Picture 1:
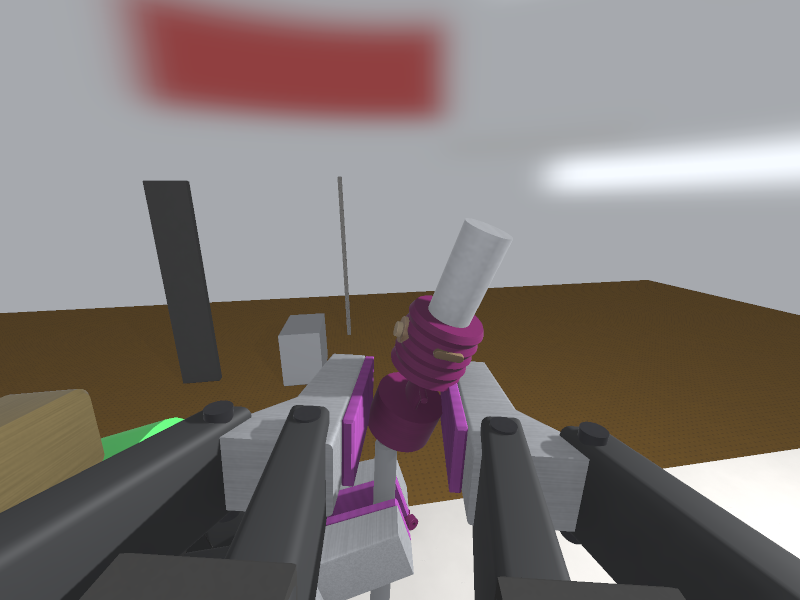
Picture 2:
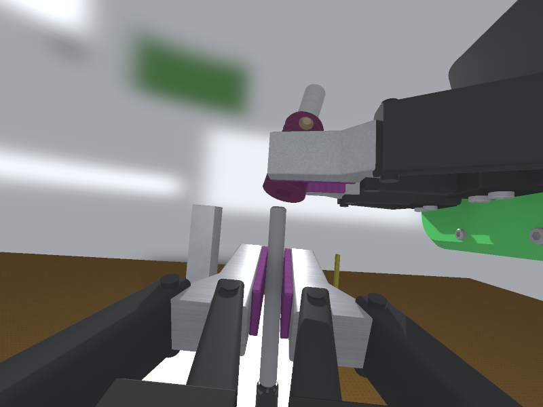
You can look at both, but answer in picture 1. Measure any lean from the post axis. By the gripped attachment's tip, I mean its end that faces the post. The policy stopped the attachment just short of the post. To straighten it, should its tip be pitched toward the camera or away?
Its tip should be pitched toward the camera.

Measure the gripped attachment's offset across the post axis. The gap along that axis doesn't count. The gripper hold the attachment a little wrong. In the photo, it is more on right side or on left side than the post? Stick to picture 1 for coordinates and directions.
Right side

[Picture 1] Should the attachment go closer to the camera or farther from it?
Farther

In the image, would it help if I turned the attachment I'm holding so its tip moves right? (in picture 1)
Yes

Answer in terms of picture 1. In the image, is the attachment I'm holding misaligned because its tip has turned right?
No

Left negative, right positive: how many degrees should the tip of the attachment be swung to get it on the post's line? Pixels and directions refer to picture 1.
16°
